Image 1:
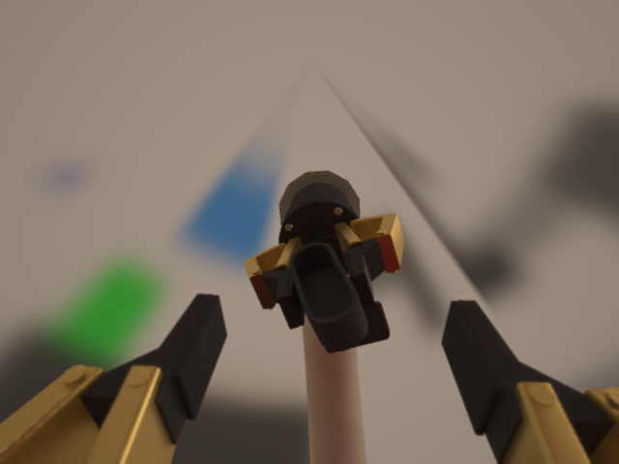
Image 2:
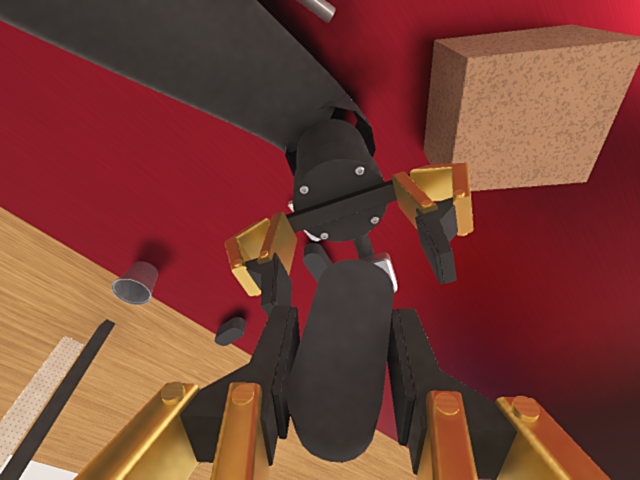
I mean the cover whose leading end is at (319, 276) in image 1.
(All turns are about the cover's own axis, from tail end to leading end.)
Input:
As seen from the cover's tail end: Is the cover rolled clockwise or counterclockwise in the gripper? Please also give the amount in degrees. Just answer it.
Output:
Clockwise, 10.3 degrees

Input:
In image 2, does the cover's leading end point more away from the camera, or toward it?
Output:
Away
